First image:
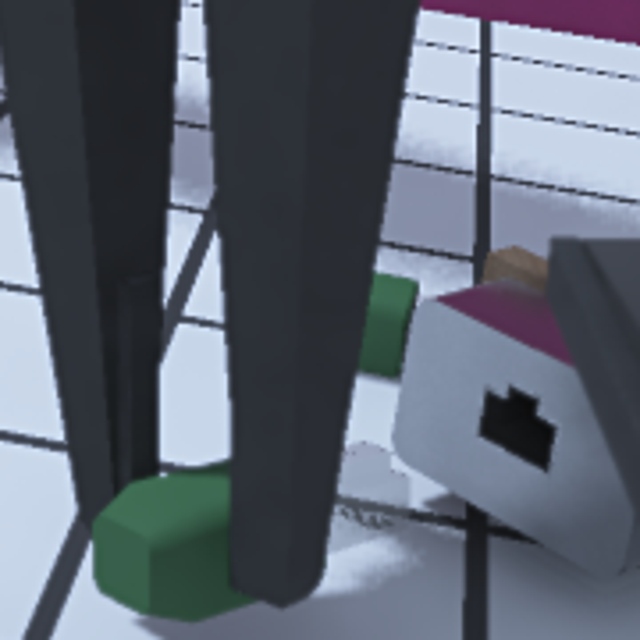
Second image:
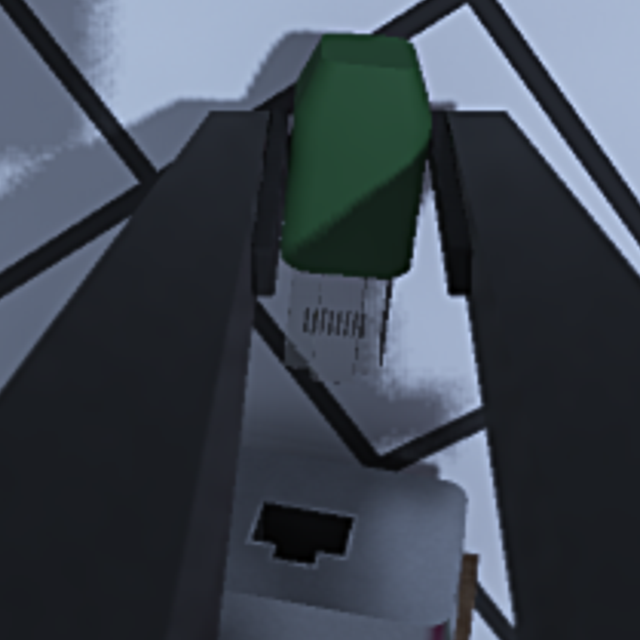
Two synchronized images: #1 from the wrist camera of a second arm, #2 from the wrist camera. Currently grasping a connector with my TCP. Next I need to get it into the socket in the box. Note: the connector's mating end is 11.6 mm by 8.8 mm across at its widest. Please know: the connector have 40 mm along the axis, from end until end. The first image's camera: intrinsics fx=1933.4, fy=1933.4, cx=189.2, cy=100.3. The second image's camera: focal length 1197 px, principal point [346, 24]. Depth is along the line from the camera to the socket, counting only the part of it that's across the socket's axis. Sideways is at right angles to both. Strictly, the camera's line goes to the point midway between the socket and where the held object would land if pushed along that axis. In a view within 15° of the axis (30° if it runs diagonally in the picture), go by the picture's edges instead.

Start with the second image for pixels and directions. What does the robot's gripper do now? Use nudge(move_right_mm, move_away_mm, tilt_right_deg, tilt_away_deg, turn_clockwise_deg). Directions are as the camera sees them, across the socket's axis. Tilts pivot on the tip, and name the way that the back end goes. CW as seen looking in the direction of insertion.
nudge(-2.8, -2.5, -4, 1, 11)
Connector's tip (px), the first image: [377, 488]
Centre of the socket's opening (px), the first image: [516, 430]
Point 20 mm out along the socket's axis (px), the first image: [416, 467]
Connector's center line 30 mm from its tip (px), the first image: [189, 544]
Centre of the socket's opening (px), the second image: [303, 528]
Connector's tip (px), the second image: [332, 354]
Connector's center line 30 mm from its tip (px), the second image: [359, 130]
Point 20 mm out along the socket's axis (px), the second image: [307, 395]
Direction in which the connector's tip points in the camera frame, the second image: [-0.10, 0.93, 0.35]
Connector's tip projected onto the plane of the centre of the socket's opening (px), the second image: [325, 515]
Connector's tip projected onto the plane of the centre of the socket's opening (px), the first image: [498, 443]
